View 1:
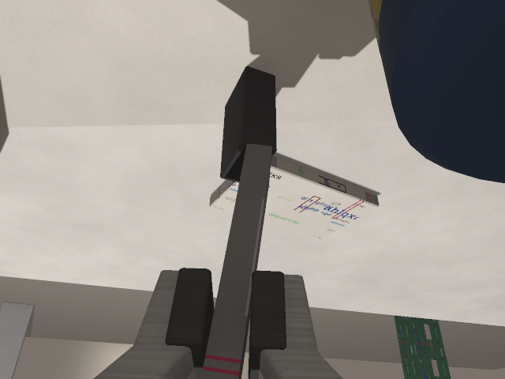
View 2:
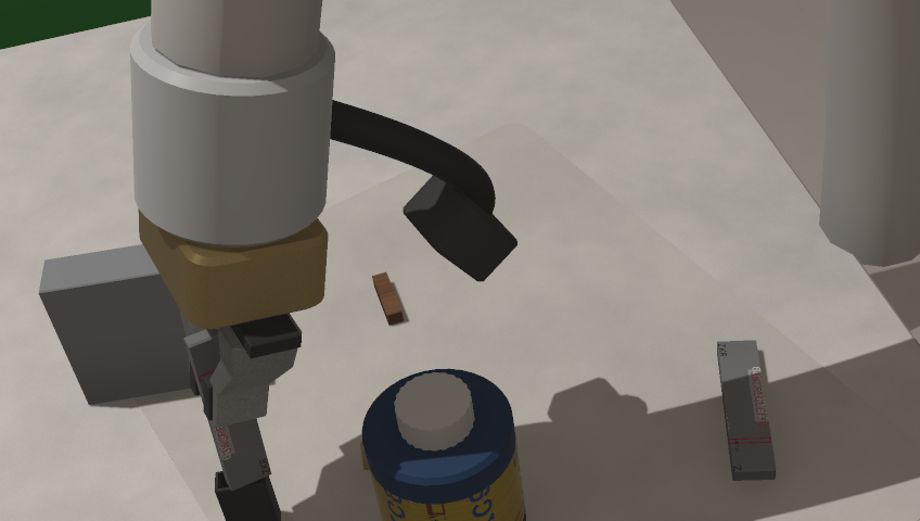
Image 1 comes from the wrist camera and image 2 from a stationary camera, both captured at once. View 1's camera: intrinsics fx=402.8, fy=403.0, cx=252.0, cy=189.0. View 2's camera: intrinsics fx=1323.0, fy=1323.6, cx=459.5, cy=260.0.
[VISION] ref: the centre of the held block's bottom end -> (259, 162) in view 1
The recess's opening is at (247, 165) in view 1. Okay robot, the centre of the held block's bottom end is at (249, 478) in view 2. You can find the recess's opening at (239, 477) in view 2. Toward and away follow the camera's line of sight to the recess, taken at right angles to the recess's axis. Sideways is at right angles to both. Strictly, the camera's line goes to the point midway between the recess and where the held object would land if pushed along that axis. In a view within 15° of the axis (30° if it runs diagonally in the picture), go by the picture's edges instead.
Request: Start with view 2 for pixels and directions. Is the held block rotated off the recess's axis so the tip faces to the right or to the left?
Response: left
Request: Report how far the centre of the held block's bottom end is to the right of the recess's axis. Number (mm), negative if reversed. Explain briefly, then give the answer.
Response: Tip at (249, 478), recess at (239, 477)
Gap along the axis ≈ 1.0 mm
Pushed straight in, it lands at (249, 480)
Its miss has a component of 8.2 px to the right
Scale that way ≈ 2.45 px/mm
Offset = 8.2 / 2.45 = 3.3 mm
Final answer: 3.3
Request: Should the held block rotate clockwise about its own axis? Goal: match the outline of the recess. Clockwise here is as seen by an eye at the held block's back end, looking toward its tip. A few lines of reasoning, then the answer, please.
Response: Across its tip, its midline runs from (230, 486) to (267, 471)
Matched to the recess, that would run from (229, 481) to (268, 475)
So it's rolled about 22° anticlockwise
Final answer: yes
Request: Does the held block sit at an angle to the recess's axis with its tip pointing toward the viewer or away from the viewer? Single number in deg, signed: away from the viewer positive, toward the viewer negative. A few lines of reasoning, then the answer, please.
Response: If it were straight, the held block would be seen about 42° from end-on
It's seen about 49° from end-on
Its back end leans 49 - 42 = 7° away from the viewer, so its tip points toward the viewer
Final answer: -7
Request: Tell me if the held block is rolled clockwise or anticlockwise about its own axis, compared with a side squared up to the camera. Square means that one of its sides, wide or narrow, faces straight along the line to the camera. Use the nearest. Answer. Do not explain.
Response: anticlockwise
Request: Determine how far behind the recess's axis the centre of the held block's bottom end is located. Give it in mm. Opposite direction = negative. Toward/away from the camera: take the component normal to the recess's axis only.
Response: -3.3
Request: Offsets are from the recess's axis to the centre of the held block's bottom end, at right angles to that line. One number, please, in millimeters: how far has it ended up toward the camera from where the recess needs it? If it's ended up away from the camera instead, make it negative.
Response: +3.3 mm
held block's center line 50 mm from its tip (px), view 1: (231, 326)
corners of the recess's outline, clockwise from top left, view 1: (246, 144), (271, 152), (247, 183), (224, 177)
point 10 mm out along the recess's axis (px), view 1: (246, 192)
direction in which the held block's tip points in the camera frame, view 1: [0.14, -0.81, 0.58]
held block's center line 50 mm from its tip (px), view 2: (222, 386)
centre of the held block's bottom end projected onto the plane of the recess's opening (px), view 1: (259, 160)
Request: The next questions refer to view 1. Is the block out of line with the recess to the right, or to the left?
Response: right
